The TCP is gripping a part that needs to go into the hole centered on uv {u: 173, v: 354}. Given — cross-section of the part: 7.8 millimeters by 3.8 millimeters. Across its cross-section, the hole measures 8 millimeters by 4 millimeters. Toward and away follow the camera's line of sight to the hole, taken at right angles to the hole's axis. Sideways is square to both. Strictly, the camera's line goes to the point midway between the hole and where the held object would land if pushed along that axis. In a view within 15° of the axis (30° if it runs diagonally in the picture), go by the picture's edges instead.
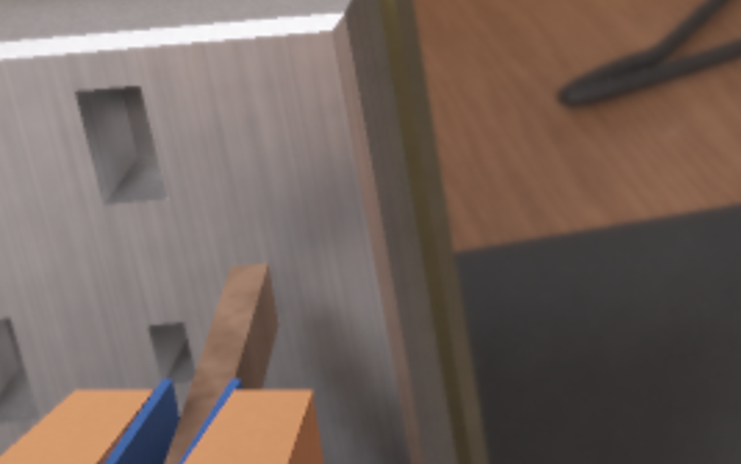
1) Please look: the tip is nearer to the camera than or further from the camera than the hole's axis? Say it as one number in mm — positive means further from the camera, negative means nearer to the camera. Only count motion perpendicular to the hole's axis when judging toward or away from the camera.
-17.4

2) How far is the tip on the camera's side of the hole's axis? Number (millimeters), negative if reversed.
17.4

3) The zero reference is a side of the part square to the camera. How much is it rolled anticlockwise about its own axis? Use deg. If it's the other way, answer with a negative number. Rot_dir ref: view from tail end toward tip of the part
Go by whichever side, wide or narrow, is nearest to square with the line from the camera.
21

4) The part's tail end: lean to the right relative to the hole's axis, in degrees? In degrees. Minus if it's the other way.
5

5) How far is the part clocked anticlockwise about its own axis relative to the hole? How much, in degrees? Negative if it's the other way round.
-3

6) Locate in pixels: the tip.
(255, 294)

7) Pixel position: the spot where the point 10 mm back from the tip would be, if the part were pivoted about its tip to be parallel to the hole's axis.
(230, 349)

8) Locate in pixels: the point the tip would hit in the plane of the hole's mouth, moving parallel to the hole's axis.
(275, 250)
